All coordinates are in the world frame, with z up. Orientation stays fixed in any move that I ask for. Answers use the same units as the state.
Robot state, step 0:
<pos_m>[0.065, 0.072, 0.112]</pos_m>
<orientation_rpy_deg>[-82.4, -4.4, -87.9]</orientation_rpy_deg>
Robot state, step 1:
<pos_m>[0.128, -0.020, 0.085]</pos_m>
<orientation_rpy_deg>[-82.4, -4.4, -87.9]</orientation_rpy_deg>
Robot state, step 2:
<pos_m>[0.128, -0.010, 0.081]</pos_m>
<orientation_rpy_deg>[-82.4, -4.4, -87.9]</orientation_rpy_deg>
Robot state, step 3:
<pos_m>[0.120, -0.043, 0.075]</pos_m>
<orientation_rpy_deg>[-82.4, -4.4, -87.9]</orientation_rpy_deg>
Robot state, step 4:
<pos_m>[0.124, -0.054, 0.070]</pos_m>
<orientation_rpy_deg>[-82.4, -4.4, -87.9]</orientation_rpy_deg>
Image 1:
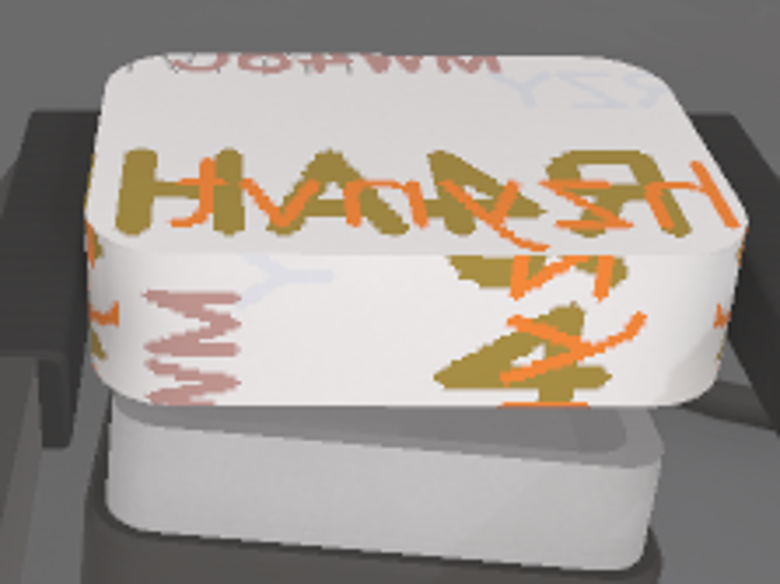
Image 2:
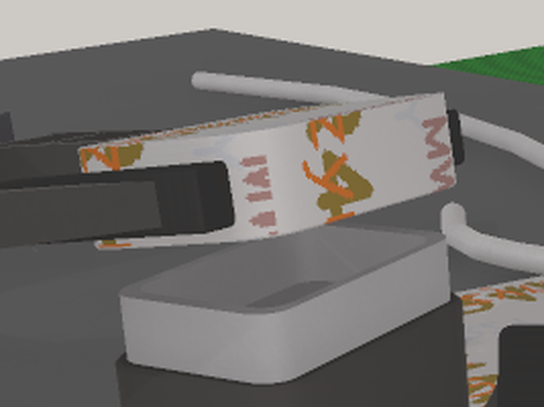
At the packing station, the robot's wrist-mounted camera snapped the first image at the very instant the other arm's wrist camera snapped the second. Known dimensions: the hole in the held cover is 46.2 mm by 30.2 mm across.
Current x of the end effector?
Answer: 0.124 m

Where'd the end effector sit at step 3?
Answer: [0.120, -0.043, 0.075]

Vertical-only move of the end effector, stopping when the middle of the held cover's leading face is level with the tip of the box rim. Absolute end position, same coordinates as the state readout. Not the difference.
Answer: [0.124, -0.054, 0.063]
